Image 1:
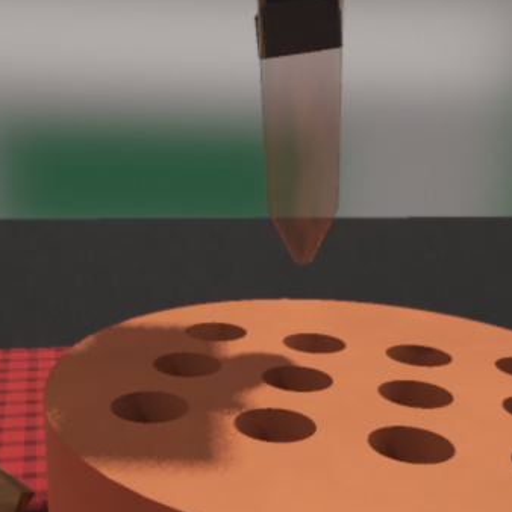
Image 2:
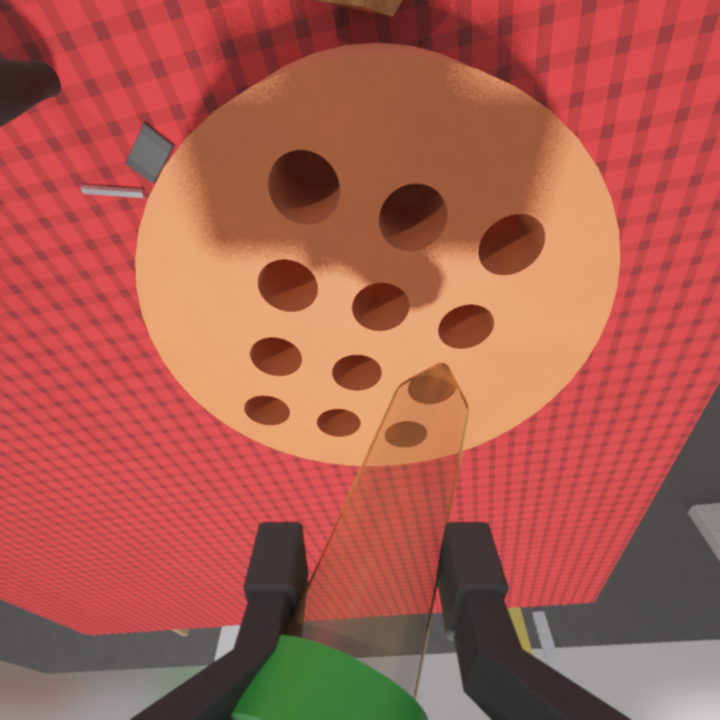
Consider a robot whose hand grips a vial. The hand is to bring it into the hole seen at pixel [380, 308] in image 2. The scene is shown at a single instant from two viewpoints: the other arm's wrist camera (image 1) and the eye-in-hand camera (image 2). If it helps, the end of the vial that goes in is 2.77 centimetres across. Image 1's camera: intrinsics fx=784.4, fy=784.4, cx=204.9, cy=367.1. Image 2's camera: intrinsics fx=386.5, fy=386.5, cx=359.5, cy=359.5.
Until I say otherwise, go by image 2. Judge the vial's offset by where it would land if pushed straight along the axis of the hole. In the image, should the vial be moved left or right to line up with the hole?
Left

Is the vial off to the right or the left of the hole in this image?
The right

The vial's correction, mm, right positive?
-22.7 mm

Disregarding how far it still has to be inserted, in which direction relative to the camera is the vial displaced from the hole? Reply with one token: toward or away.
away

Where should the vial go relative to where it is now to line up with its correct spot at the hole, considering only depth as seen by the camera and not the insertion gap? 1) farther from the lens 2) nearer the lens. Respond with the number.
2

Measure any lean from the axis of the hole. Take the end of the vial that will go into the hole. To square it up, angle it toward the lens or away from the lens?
Toward the lens

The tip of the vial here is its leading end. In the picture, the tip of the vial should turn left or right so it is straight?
left

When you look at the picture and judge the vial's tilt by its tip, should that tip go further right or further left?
The tip should go further left.

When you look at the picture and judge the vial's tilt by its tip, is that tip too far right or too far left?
The tip is too far right.
